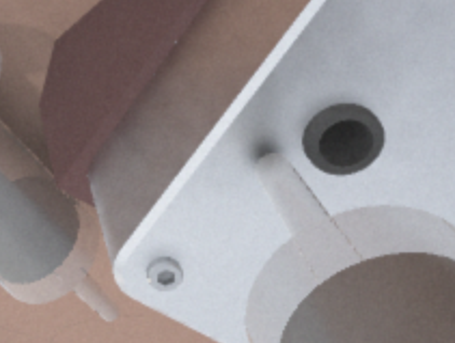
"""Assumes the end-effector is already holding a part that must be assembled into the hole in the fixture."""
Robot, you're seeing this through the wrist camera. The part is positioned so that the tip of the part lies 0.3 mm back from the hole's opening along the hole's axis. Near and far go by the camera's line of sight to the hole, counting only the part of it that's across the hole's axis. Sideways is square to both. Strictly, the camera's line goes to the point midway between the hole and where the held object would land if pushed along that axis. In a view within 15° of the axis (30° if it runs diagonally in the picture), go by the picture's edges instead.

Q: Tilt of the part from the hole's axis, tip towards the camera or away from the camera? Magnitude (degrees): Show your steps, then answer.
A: Tip at [272, 167]
20 mm back along its center line: [349, 283]
If it were straight, that would be at [335, 277]
The difference has a component of 12.7 px away from the camera
At about 8.96 px/mm, that's 12.7 / 8.96 = 1.4 mm
Its back end leans asin(1.4 / 20) = 4° that way, so its tip points towards the camera
So: 4 degrees towards
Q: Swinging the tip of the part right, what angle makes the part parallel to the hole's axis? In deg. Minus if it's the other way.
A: 2
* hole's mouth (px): [346, 143]
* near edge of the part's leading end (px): [264, 155]
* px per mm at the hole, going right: 9.5
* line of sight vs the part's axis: 38 degrees
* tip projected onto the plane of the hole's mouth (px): [271, 166]
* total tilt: 5 degrees
